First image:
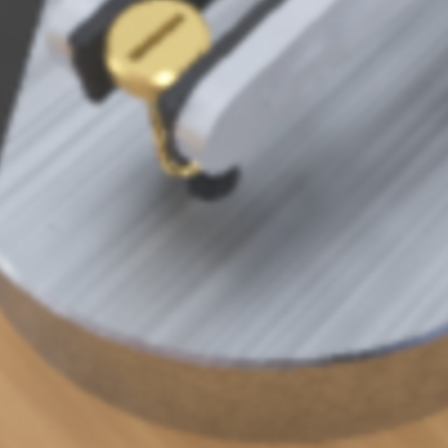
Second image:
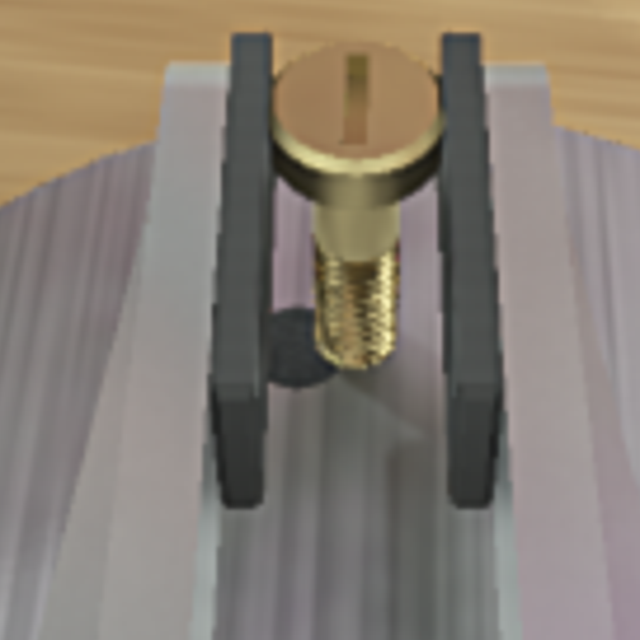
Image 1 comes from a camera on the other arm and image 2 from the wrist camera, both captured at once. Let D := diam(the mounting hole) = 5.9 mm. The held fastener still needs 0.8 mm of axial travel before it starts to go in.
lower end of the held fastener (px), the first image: [183, 155]
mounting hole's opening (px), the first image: [211, 176]
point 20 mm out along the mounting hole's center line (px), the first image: [192, 58]
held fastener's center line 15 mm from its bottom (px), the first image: [164, 72]
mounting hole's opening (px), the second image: [297, 347]
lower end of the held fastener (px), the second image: [356, 336]
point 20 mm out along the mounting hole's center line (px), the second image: [294, 133]
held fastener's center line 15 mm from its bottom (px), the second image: [356, 172]
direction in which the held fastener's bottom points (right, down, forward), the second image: [0.00, 0.70, 0.71]
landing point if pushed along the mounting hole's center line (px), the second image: [356, 343]
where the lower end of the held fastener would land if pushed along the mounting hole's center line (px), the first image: [184, 159]
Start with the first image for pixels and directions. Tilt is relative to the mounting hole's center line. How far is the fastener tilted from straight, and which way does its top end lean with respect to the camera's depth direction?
2.0 degrees, top end toward the camera
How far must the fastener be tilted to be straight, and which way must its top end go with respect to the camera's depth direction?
2.0 degrees, top end away from the camera
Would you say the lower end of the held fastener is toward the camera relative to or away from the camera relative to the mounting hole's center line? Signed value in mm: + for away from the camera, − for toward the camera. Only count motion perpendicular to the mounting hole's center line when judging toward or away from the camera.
3
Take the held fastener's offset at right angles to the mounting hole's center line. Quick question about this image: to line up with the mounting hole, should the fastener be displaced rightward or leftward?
It should be displaced rightward.
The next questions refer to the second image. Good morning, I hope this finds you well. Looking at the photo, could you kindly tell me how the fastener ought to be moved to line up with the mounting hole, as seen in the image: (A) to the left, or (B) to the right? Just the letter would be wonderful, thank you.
A
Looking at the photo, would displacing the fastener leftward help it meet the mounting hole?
Yes
